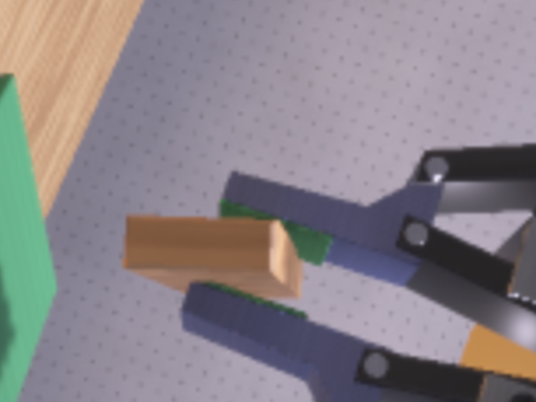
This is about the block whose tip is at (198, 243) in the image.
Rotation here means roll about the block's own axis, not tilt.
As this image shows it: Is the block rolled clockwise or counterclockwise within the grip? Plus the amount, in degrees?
15° counterclockwise

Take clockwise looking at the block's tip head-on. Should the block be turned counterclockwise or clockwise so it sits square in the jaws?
Clockwise
